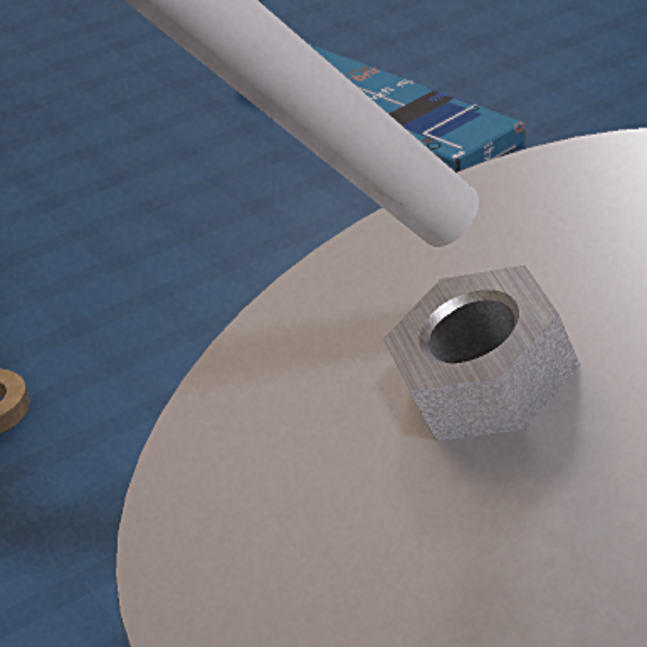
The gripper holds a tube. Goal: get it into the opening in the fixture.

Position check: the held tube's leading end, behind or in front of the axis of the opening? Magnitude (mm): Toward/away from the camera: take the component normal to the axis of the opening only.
Behind, 6.1 mm
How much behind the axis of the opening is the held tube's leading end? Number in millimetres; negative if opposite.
+6.1
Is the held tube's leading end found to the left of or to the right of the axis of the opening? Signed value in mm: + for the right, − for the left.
+4.0
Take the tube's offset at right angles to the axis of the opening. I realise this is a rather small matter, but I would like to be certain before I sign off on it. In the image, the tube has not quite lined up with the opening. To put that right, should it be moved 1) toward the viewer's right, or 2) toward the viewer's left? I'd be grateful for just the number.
2
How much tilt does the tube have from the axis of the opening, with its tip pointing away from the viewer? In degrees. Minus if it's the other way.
+5.9
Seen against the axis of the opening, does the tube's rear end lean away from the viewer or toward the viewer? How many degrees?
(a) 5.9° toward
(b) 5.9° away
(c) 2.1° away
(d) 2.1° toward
a
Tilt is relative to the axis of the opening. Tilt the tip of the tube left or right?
Left
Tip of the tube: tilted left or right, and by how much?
Right by 20.6°
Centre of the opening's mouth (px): (468, 325)
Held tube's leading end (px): (450, 215)
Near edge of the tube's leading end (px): (461, 235)
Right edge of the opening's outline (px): (510, 306)
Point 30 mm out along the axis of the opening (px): (385, 149)
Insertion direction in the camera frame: [0.32, 0.69, 0.65]
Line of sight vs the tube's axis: 53.7°
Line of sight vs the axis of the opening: 52.8°
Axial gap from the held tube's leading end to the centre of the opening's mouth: 13.3 mm
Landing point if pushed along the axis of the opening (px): (483, 289)
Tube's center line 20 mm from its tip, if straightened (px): (394, 92)
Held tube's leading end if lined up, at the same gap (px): (433, 252)
